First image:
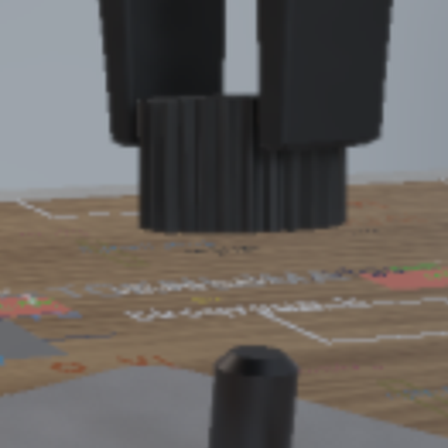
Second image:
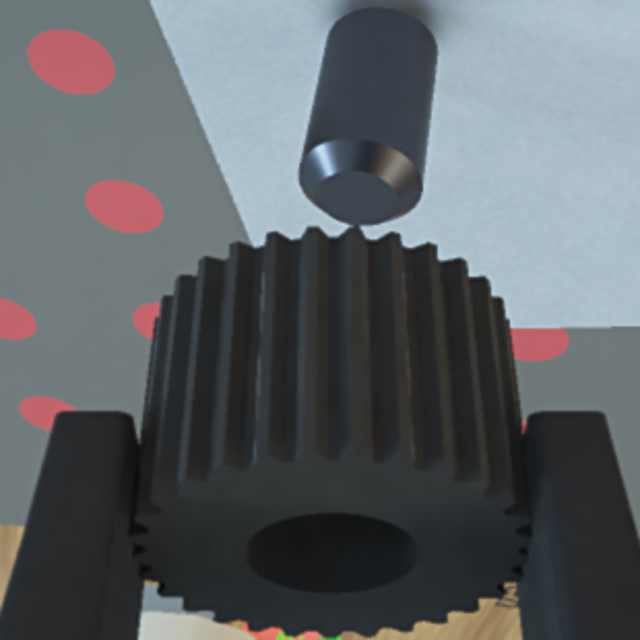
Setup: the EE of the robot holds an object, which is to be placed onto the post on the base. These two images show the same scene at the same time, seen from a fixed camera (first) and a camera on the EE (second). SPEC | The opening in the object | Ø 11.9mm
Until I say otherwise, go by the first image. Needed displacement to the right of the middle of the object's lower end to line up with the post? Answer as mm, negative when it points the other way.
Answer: +3.5
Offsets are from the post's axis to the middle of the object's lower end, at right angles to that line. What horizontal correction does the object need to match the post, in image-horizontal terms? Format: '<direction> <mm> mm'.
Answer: right 3.5 mm
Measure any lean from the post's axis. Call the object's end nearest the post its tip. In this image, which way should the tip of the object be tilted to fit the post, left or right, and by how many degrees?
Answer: Left, 5 degrees
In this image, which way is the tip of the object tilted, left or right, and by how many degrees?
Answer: Right, 5 degrees
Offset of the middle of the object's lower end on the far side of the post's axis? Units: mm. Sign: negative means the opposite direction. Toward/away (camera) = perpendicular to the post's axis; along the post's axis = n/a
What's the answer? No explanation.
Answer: -2.7
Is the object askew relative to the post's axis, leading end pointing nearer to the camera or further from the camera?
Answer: Nearer
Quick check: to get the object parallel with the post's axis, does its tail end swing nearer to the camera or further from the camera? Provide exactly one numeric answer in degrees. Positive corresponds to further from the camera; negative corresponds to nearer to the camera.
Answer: -7
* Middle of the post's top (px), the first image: (257,351)
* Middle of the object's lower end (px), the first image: (242,225)
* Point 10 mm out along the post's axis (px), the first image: (263,280)
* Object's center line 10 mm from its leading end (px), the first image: (241,150)
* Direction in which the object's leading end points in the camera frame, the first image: [0.04, 0.98, 0.22]
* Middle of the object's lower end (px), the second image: (331,337)
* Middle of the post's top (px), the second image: (357,199)
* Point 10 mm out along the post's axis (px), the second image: (342,288)
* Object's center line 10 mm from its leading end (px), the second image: (332,456)
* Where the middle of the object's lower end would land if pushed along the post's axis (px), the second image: (360,166)
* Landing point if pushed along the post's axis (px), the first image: (231,355)
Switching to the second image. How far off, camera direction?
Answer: 4.4 mm too close to the camera.
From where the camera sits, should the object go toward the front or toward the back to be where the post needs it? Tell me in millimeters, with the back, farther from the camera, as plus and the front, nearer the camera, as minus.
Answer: +4.4 mm
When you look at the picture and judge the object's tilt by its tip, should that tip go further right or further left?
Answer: The tip should go further right.
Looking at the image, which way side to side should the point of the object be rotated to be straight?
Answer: Right
